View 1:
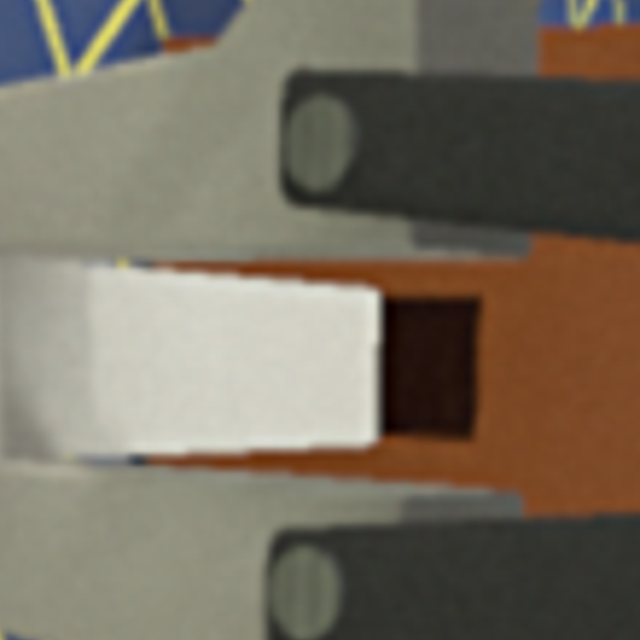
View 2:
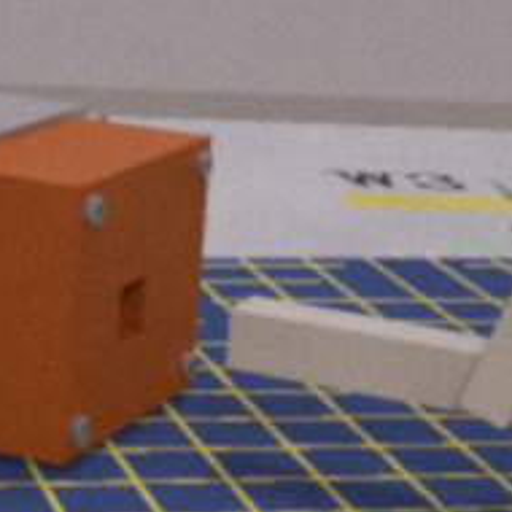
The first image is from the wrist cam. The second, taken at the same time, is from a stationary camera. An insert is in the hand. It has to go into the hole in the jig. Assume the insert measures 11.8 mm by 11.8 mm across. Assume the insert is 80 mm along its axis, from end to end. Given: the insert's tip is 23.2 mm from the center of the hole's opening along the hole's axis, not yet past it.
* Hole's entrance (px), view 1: [406, 368]
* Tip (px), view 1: [305, 364]
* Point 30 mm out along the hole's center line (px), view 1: [269, 364]
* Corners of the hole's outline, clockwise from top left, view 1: [340, 294], [478, 296], [473, 443], [336, 437]
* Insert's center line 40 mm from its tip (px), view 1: [70, 359]
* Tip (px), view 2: [239, 331]
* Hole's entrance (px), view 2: [132, 312]
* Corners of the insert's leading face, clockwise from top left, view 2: [231, 308], [252, 296], [247, 353], [226, 367]
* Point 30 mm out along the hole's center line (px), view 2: [271, 337]
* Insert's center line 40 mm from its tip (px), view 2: [435, 367]
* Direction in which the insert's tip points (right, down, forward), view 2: [-0.90, -0.17, 0.40]
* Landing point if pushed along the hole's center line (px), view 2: [132, 311]
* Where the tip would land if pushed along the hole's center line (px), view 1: [407, 367]

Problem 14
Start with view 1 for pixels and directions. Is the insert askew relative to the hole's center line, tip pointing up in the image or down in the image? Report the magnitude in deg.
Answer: 0°

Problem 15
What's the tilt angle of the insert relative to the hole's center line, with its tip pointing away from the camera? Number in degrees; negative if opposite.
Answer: 0
